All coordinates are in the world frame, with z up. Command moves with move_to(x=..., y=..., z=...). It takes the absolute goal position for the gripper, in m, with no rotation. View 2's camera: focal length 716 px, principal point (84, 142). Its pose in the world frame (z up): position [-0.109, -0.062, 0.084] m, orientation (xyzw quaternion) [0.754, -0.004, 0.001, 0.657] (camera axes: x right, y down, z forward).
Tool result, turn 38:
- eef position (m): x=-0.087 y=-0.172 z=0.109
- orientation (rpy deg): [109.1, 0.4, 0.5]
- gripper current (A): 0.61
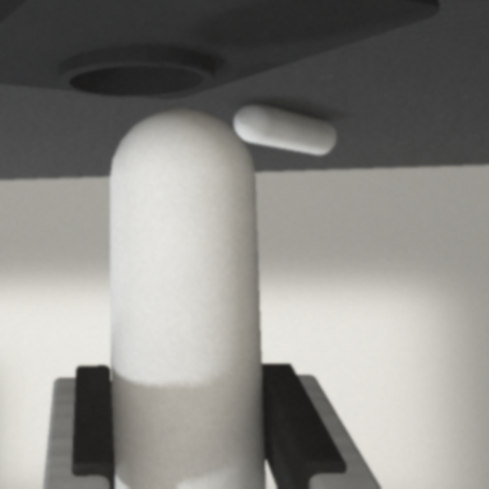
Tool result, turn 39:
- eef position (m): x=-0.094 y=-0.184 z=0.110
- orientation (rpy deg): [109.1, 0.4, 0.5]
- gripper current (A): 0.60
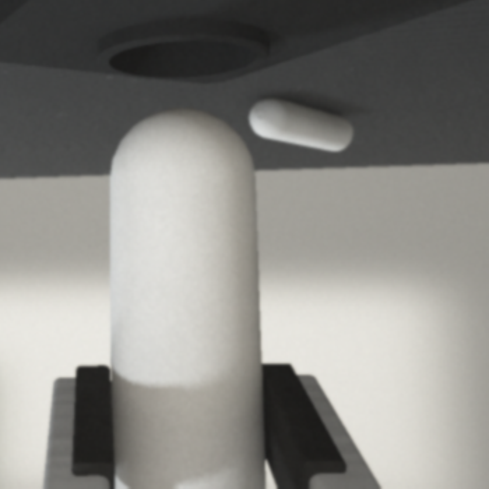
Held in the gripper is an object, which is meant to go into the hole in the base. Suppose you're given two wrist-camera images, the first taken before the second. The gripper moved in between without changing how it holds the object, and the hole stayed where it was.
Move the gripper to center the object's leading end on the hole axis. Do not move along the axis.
move_to(x=-0.094, y=-0.184, z=0.110)
